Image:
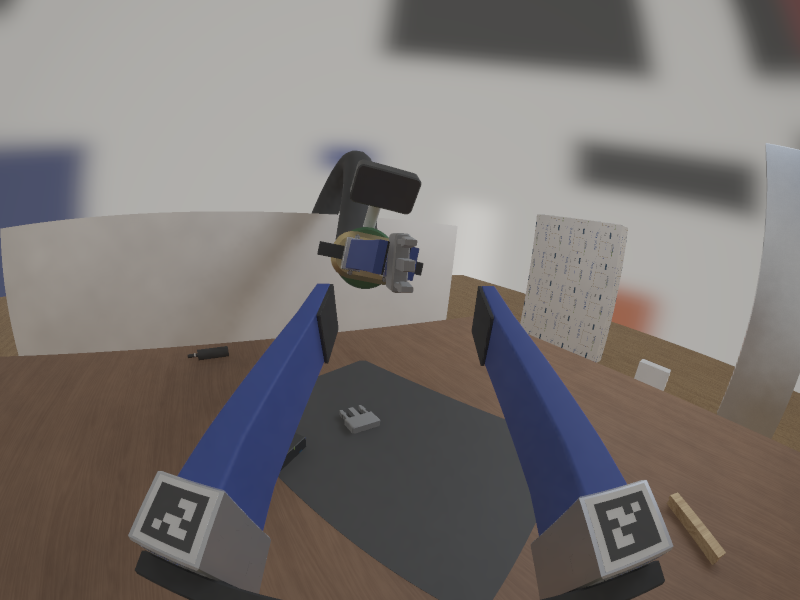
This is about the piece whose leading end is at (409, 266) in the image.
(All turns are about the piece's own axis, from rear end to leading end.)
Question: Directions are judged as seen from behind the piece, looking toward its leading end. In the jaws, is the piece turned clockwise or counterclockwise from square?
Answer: clockwise
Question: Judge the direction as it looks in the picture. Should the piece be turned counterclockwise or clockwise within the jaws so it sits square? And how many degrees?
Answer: 8.5° clockwise
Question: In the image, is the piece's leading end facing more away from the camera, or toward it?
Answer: toward
